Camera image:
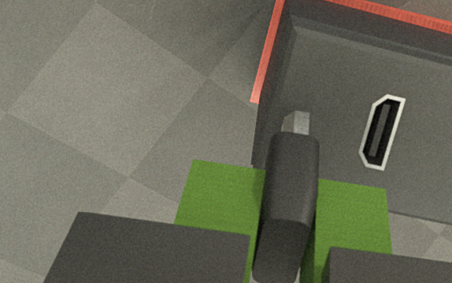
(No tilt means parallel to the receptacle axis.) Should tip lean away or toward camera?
away
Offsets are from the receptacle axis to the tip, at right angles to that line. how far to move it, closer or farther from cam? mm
farther, 4.8 mm
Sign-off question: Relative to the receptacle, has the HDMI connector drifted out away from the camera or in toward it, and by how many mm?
In toward the camera, 4.8 mm
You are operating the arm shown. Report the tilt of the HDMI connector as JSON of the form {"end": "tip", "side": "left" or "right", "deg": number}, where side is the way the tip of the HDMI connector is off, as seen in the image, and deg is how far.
{"end": "tip", "side": "right", "deg": 10}
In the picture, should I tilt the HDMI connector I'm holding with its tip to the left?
Yes
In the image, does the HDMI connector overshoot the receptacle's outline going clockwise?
No.
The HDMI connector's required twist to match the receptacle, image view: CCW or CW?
CW
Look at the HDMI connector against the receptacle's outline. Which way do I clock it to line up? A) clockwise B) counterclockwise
A
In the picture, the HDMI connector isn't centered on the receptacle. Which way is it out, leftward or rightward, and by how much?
Leftward, 17.2 mm
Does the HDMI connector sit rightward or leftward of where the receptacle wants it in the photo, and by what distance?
Leftward, 17.2 mm
